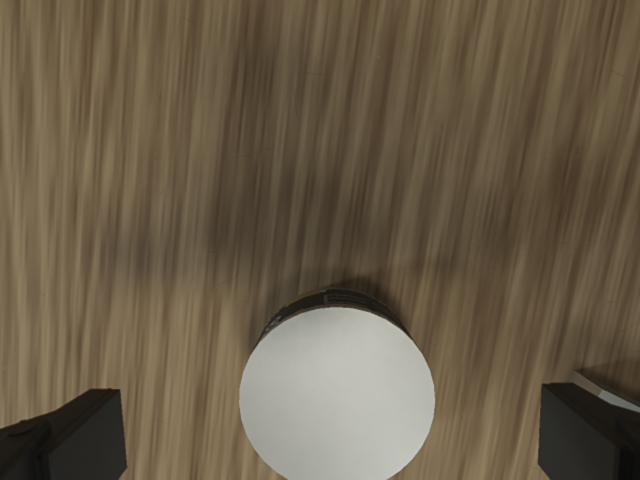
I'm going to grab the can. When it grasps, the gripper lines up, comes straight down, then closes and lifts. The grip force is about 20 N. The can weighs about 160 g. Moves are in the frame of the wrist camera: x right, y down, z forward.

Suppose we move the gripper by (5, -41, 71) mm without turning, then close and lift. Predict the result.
The fingers miss it, and close on air.
